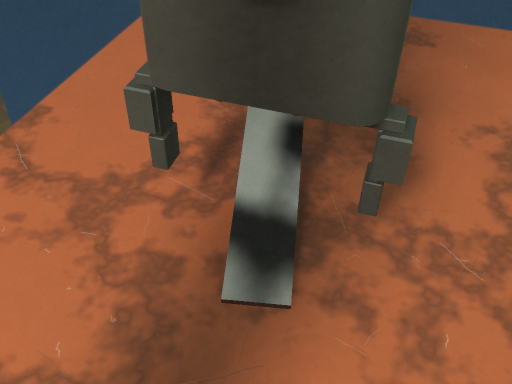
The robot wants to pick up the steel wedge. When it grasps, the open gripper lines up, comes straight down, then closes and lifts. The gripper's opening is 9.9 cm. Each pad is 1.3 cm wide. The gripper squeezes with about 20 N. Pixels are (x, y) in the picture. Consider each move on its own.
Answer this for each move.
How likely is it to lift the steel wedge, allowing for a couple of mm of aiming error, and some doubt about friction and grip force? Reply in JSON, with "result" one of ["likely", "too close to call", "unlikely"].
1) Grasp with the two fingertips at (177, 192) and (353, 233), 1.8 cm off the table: {"result": "unlikely"}
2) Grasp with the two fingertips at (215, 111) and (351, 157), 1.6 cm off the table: {"result": "unlikely"}
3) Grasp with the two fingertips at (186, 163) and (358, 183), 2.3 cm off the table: {"result": "likely"}
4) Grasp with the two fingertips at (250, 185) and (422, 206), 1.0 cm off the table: {"result": "unlikely"}
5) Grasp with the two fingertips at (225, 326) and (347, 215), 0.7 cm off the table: {"result": "unlikely"}
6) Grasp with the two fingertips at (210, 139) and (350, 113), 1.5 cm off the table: {"result": "unlikely"}
